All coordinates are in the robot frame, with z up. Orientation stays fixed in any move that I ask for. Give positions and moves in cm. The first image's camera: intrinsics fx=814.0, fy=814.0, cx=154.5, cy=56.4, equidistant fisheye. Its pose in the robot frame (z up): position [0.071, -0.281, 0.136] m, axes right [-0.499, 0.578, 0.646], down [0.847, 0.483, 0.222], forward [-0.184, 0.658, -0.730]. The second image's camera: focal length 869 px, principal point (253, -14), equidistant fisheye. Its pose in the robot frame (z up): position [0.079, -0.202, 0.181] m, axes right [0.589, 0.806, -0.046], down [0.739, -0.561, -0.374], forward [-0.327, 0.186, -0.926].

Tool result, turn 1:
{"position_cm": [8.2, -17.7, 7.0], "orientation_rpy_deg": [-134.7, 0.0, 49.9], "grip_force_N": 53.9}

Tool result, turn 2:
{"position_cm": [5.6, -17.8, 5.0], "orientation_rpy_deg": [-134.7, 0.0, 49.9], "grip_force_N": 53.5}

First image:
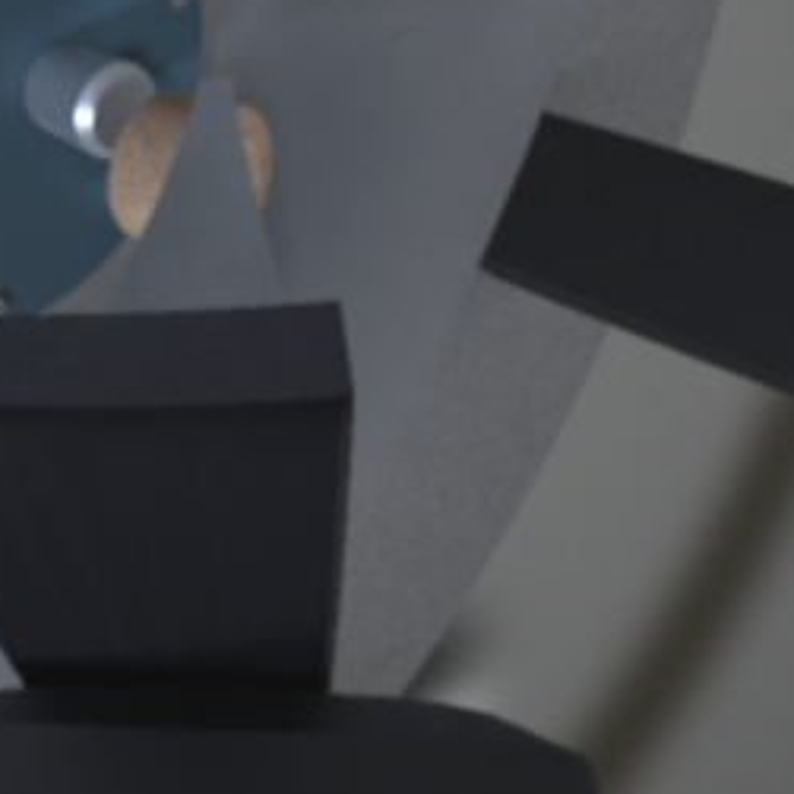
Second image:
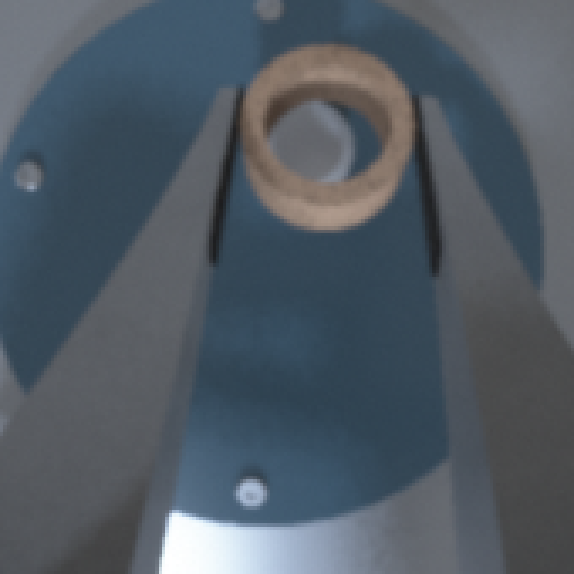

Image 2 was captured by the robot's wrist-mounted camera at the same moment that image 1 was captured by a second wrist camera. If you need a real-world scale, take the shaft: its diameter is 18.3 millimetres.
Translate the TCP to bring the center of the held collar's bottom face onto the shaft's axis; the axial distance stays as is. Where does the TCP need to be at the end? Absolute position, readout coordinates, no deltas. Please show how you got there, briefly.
Now at [5.6, -17.8, 5.0]
Move by [-0.5, 0.0, 0.0]
x: 5.6 - 0.5 = 5.1
y: -17.8 + 0.0 = -17.8
z: 5.0 + 0.0 = 5.0
=> [5.1, -17.8, 5.0]
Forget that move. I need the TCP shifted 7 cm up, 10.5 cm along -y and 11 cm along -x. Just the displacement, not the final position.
[-11.0, -10.5, 7.0]
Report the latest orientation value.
[-134.7, 0.0, 49.9]
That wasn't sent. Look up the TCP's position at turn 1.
[8.2, -17.7, 7.0]
